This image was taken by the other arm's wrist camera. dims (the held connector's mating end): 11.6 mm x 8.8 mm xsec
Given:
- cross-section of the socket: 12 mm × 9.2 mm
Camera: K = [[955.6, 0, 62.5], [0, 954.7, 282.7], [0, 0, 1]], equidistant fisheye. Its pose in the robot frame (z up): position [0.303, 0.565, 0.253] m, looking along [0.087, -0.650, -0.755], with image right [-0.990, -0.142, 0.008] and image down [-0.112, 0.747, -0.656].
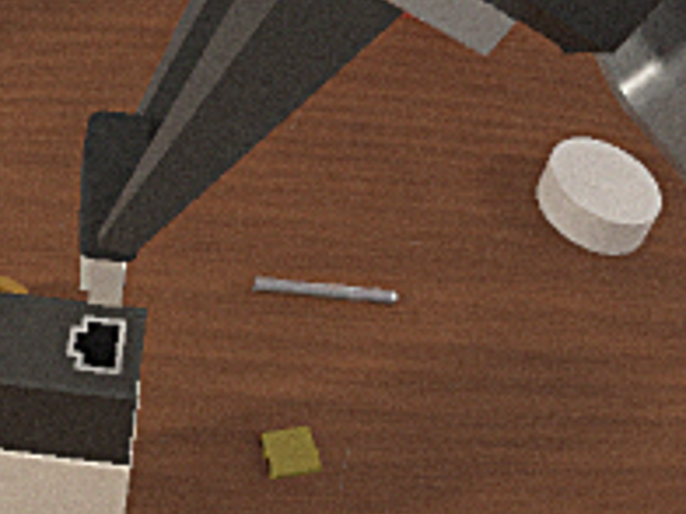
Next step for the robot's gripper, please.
Shift the held connector 1 mm to the left and 6 mm toward the viewer. Then slide it straight in.

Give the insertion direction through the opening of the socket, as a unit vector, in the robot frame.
[0.00, 0.00, -1.00]

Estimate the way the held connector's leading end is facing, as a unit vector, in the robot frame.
[0.00, 0.00, -1.00]
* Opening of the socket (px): x=101, y=344
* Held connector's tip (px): x=107, y=284
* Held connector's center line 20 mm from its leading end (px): x=112, y=215
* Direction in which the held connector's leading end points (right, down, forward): [-0.01, 0.66, 0.76]
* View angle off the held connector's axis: 41 degrees
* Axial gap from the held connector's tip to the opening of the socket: 13 mm
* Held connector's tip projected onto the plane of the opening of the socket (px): x=105, y=322
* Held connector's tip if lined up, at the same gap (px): x=103, y=306
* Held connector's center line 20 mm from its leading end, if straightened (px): x=112, y=215
